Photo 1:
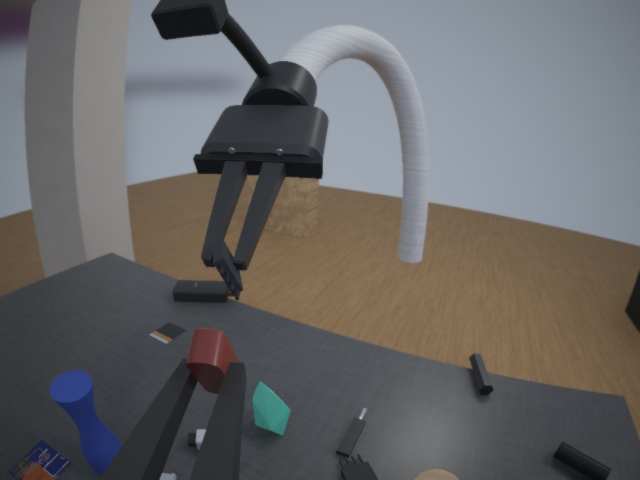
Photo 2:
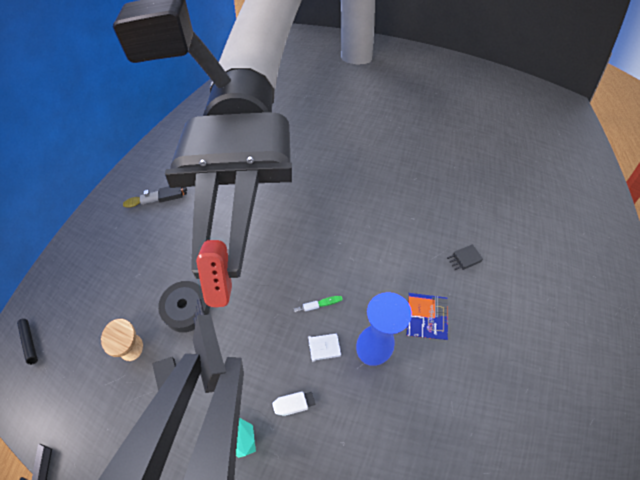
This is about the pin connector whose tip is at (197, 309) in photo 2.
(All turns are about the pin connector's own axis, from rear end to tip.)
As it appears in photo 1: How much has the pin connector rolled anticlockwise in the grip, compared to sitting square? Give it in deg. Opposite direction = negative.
24
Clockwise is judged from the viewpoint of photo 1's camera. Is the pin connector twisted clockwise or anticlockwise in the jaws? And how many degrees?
24 degrees anticlockwise
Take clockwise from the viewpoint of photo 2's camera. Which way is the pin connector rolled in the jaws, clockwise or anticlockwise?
Clockwise
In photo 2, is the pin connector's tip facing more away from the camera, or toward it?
Away
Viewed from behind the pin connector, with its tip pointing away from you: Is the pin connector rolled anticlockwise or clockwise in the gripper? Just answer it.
Clockwise
